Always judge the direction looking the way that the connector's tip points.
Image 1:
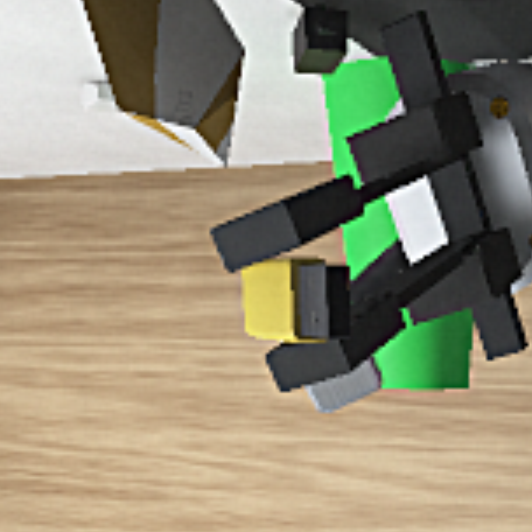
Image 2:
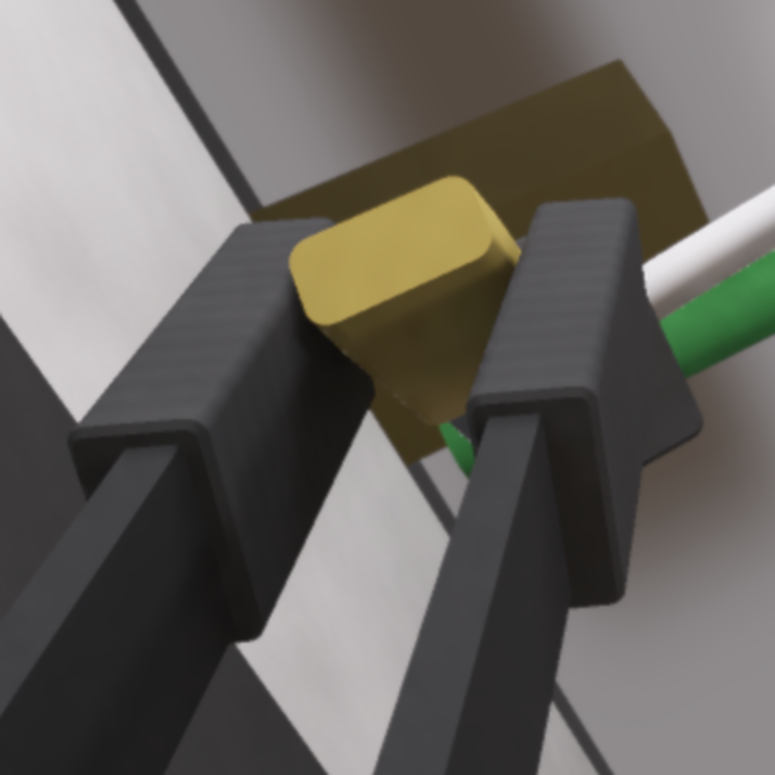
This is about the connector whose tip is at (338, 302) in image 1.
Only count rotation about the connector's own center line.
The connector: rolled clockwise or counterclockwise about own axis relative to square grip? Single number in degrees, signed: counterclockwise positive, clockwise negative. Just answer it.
22
